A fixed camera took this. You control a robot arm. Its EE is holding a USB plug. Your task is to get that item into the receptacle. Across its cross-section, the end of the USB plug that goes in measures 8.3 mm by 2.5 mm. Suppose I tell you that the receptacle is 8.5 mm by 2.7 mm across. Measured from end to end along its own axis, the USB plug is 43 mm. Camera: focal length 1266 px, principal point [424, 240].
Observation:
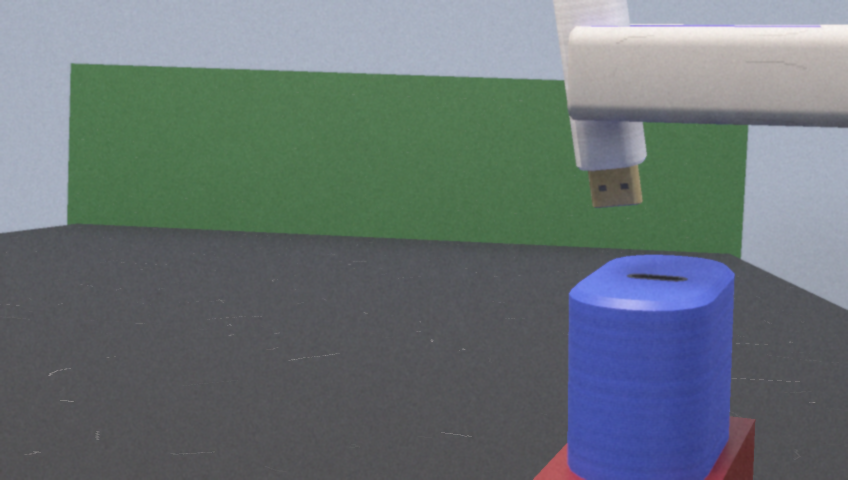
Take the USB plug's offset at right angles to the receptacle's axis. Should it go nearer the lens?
Yes
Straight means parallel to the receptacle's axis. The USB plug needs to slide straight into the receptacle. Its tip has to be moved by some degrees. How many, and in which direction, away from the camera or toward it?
5 degrees, toward the camera.
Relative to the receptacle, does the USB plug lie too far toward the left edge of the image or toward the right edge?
It lies too far toward the left edge.
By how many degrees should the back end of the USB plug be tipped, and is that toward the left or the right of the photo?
8°, toward the right.
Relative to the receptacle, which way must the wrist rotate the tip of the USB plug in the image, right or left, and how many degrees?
Left, 8 degrees
